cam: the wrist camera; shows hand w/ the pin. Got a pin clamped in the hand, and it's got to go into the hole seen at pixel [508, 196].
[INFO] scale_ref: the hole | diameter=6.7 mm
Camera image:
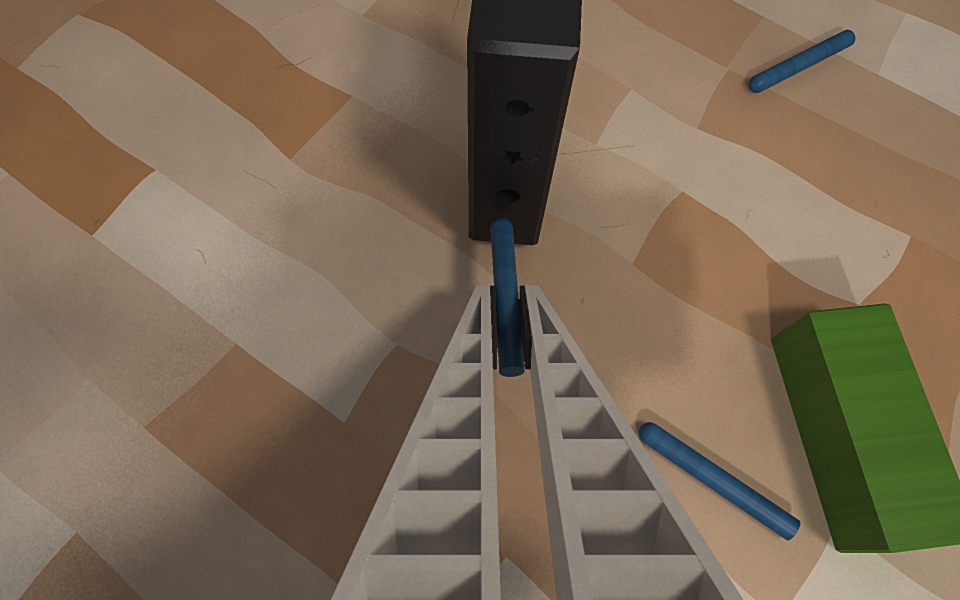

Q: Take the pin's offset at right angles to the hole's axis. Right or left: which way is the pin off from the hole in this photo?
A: It's off to the left.

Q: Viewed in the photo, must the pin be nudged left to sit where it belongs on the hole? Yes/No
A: No

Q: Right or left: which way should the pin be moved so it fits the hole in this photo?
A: right

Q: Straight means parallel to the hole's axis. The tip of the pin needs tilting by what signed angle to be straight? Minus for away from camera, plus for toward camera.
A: +8°

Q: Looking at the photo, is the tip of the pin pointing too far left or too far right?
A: It's pointing too far left.

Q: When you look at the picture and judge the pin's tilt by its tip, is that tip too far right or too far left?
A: The tip is too far left.

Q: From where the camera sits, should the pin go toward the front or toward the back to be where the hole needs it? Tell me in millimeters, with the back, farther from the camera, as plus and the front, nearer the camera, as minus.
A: -10.0 mm
